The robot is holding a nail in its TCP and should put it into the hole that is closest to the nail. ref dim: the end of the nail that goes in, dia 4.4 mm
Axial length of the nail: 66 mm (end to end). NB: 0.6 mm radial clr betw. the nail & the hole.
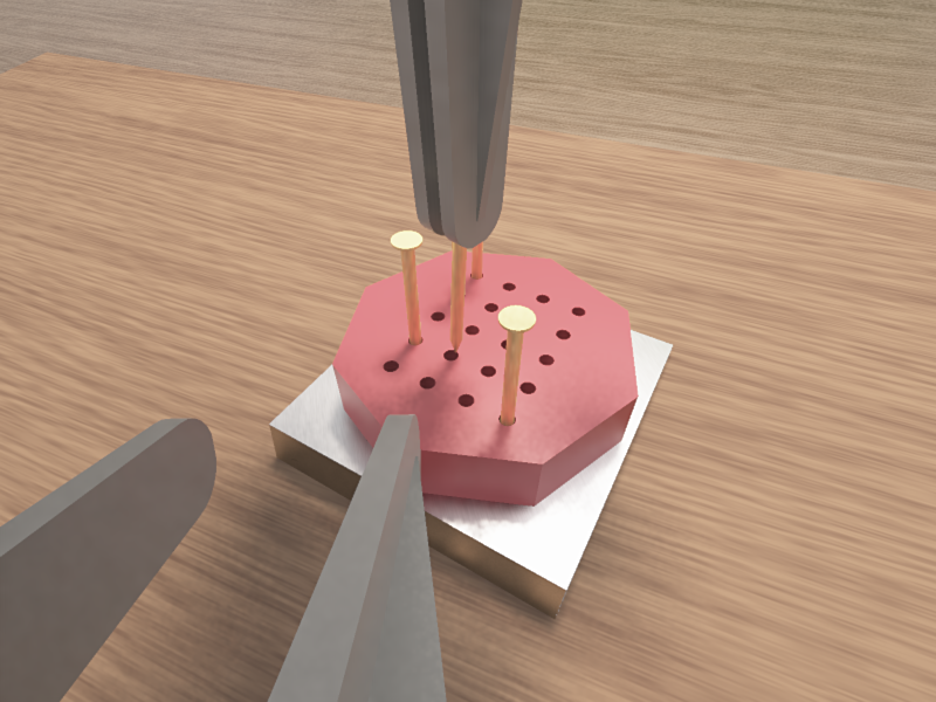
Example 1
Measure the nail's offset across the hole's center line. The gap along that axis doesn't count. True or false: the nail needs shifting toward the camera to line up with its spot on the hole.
True
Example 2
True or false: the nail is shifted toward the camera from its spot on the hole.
False
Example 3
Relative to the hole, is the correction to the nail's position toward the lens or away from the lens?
Toward the lens
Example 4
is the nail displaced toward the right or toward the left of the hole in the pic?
toward the right
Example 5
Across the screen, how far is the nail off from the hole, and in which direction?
1.7 mm to the right
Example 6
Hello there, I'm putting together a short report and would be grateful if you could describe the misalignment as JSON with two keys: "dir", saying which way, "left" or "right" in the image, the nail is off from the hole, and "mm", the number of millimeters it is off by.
{"dir": "right", "mm": 1.7}
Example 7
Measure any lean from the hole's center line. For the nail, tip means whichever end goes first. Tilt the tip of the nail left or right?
Right
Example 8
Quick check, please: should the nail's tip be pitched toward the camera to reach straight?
Yes
